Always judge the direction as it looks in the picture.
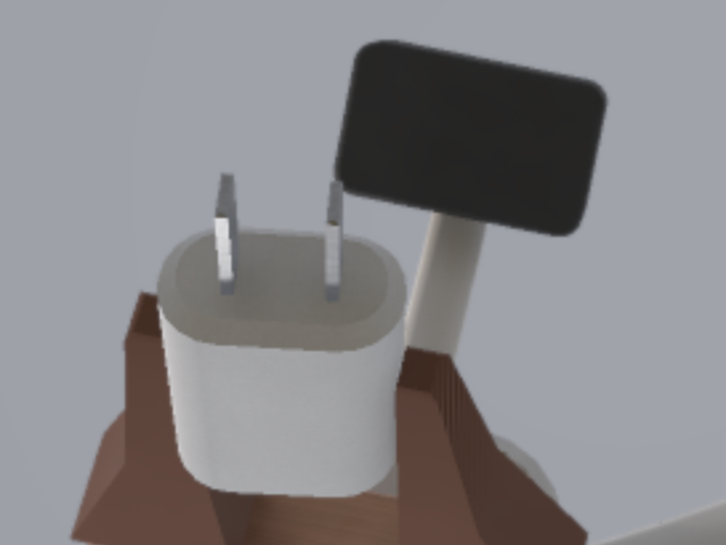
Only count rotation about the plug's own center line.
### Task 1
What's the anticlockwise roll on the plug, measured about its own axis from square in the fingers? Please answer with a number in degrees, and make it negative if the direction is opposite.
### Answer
10
